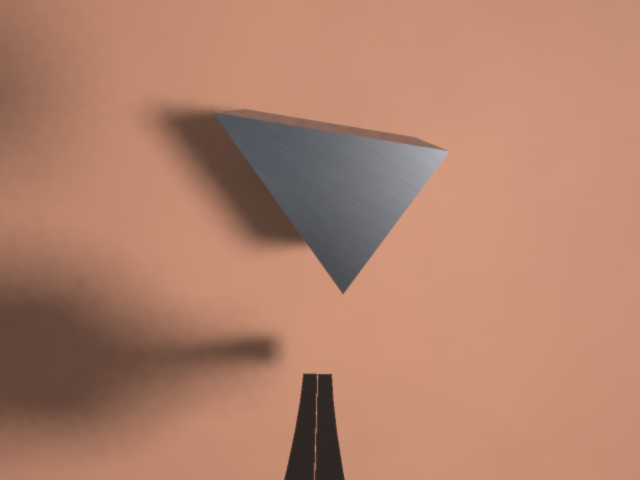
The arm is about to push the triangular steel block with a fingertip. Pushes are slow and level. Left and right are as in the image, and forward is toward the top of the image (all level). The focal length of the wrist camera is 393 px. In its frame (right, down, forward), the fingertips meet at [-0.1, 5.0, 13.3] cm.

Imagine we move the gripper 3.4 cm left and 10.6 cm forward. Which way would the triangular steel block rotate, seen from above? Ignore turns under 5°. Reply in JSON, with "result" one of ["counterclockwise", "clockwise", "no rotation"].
{"result": "no rotation"}

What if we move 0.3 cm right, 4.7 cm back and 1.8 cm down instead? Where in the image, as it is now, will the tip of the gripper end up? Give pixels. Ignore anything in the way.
[324, 448]

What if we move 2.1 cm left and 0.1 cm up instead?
[254, 387]
